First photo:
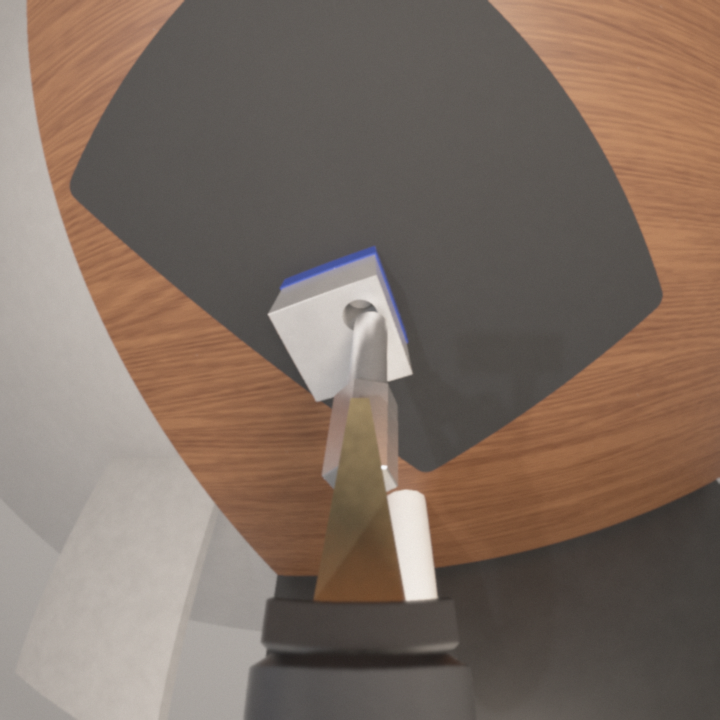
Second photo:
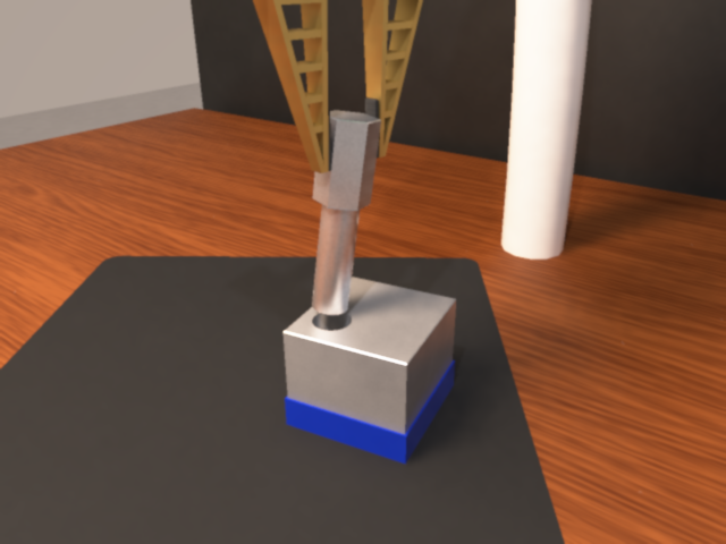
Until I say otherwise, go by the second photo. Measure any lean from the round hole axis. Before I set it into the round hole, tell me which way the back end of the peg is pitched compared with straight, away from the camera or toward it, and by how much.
Away from the camera by 2°
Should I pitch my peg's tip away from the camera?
Yes.
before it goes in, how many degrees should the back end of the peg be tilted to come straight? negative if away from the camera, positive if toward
+2°
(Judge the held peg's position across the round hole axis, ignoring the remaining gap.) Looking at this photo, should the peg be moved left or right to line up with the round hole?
It should be moved right.
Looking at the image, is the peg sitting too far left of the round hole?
Yes
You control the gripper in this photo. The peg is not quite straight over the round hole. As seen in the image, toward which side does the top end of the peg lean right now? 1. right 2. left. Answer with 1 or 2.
1
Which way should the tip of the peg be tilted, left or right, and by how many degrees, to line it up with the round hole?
Right, 8 degrees
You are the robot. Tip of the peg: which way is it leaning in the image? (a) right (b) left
b
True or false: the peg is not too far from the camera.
False
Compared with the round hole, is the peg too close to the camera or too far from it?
Too far
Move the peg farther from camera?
No
